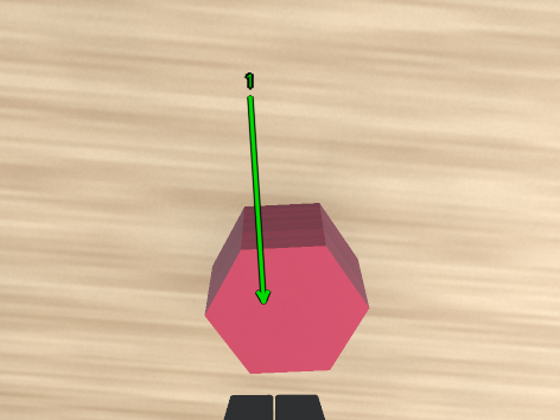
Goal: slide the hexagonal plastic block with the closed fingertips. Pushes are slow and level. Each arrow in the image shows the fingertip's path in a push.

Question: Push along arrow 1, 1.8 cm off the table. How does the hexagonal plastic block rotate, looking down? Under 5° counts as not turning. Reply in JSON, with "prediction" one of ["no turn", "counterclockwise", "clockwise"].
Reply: {"prediction": "counterclockwise"}
